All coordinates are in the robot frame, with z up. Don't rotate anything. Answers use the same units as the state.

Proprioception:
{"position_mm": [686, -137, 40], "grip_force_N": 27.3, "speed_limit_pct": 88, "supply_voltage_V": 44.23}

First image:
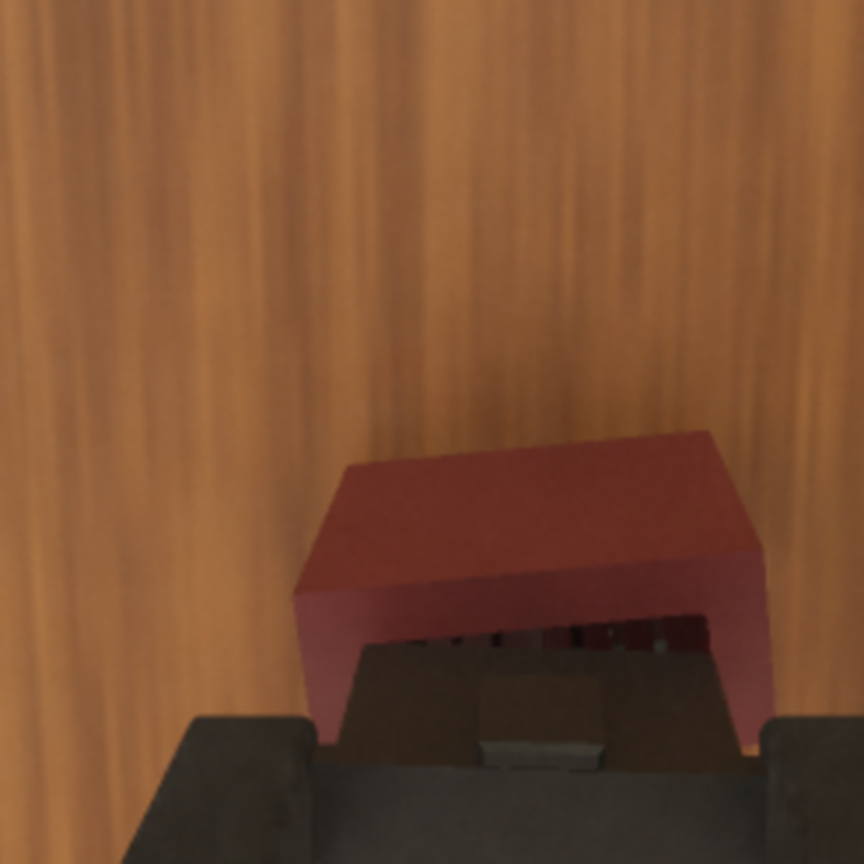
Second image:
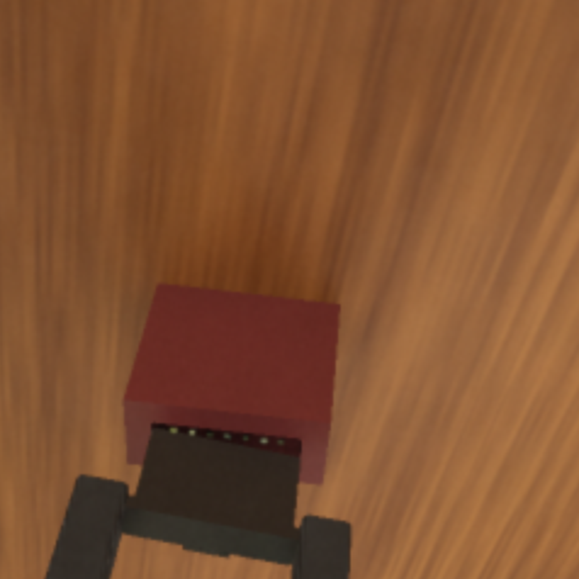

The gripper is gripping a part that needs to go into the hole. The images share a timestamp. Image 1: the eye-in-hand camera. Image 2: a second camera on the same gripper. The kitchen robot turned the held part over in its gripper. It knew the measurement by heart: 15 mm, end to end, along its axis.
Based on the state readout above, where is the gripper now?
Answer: [686, -137, 40]
